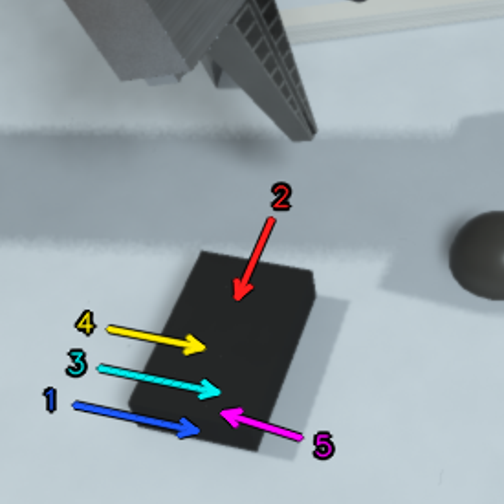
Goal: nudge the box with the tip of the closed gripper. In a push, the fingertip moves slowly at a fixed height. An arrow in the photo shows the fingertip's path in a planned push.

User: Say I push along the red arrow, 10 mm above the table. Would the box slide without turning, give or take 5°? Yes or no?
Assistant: Yes
